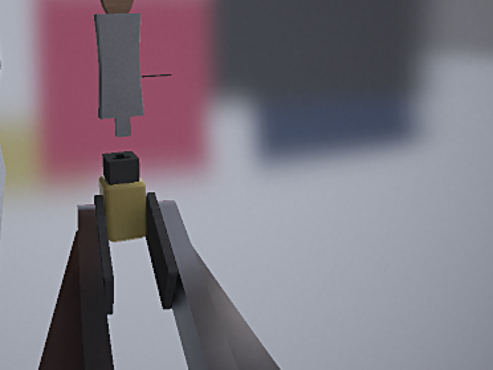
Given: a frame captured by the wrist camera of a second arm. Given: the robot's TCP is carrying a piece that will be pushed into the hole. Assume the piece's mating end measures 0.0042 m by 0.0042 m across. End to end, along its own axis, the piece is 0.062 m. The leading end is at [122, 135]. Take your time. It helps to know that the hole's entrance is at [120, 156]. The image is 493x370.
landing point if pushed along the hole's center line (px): [123, 154]
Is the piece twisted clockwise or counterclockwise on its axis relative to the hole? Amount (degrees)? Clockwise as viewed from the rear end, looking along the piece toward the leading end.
Can't tell exactly from this view: probably between 34° clockwise and 7° counterclockwise. I'd look again from closer, or from another side.
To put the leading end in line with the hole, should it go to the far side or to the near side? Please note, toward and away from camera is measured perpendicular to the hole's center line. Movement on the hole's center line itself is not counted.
near side
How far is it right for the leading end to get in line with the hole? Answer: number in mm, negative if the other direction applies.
-0.8
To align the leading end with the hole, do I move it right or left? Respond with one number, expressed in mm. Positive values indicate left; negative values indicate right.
0.8
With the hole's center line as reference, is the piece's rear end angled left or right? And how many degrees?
0°
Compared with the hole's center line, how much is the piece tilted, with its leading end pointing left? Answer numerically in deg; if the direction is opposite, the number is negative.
0
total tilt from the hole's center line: 0°
